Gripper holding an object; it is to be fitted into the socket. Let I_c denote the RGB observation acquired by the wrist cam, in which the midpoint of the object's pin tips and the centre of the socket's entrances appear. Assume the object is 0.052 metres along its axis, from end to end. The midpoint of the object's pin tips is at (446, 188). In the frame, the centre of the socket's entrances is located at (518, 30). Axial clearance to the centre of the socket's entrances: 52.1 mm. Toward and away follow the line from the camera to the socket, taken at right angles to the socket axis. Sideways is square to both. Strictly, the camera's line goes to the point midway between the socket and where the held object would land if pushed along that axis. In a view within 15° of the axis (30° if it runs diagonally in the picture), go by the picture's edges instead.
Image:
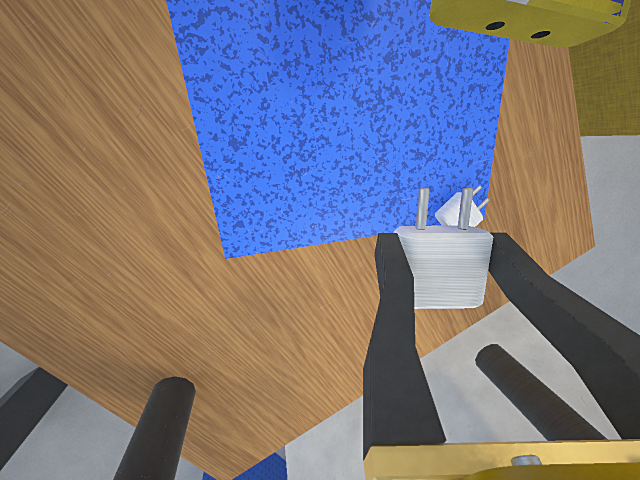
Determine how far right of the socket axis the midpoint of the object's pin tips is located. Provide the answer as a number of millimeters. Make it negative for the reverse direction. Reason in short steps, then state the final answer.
Tip at (446, 188), socket at (518, 30)
Gap along the axis ≈ 52.1 mm
Pushed straight in, it lands at (465, 49)
Its miss has a component of 52.2 px left
Scale that way ≈ 3.33 px/mm
Offset = 52.2 / 3.33 = 15.7 mm
=> -15.7
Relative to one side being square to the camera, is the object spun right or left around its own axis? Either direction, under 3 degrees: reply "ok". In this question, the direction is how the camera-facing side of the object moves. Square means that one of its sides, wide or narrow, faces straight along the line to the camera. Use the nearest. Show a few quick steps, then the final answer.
Across its tip, its midline runs from (419, 188) to (472, 188)
Square to the camera, that would run from (417, 187) to (476, 188)
So it's rolled about 26° right
=> Right
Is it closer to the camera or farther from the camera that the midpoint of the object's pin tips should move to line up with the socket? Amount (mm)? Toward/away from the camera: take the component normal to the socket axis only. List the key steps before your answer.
Tip at (446, 188), socket at (518, 30)
Gap along the axis ≈ 52.1 mm
Pushed straight in, it lands at (465, 49)
Its miss has a component of 10.4 px farther from the camera
Scale that way ≈ 1.22 px/mm
Offset = 10.4 / 1.22 = 8.5 mm
=> Closer, 8.5 mm
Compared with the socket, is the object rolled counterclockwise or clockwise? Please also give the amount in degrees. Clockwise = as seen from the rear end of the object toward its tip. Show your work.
Across its tip, its midline runs from (419, 188) to (472, 188)
Matched to the socket, that would run from (422, 188) to (468, 187)
So it's rolled about 13° counterclockwise
=> Counterclockwise, 13 degrees
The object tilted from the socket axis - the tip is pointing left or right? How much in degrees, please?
Left, 2 degrees
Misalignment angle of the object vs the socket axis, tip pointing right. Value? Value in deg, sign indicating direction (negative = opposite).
-2
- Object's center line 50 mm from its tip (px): (434, 295)
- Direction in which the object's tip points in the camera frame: [0.00, -0.97, -0.24]
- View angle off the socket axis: 69 degrees
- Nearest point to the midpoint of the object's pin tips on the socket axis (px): (489, 191)
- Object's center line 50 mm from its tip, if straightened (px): (431, 294)
